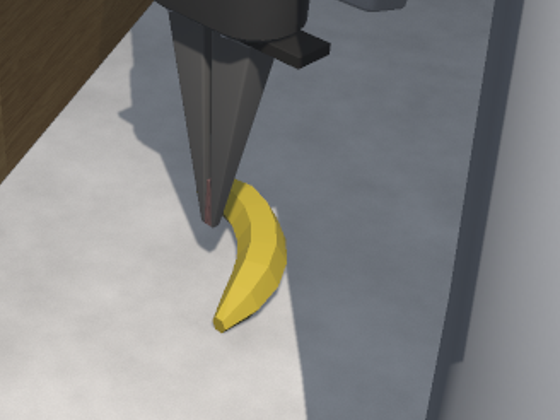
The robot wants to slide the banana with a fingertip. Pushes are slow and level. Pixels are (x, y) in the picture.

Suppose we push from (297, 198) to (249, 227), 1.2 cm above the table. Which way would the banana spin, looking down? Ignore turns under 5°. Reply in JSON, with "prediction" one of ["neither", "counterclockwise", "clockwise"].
{"prediction": "counterclockwise"}
